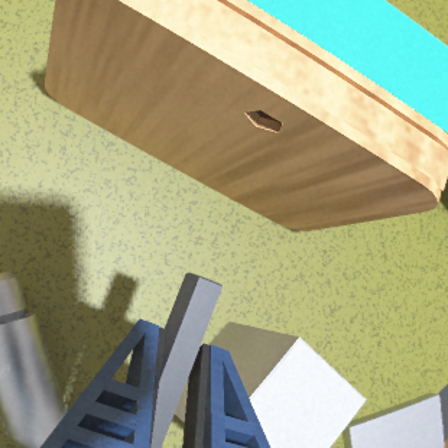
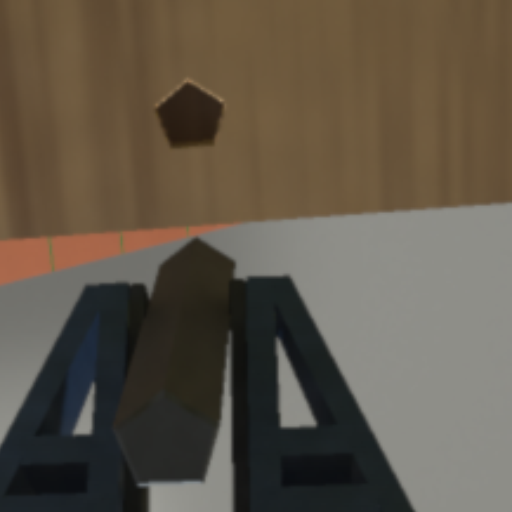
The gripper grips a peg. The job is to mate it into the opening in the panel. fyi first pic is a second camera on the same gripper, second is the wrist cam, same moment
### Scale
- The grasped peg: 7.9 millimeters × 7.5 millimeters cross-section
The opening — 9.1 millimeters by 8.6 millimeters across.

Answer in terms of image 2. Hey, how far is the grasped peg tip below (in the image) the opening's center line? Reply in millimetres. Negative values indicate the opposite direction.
8.2

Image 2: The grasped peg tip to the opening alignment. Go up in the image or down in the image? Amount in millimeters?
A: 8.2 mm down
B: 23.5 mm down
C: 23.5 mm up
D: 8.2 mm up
D

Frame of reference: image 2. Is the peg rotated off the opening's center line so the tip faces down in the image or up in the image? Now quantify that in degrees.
Down, 3°

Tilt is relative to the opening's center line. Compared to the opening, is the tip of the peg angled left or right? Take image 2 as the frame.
Right.

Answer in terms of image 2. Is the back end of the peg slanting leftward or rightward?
It slants leftward.
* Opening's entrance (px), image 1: [264, 121]
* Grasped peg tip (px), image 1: [206, 279]
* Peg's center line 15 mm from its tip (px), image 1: [179, 351]
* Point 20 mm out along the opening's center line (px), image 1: [228, 199]
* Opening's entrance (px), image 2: [190, 117]
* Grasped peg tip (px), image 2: [198, 274]
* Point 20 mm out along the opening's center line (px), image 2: [193, 154]
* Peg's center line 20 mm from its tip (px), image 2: [187, 336]
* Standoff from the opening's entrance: 38.4 mm
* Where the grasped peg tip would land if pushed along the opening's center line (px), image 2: [192, 178]
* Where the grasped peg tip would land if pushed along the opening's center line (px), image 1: [280, 112]
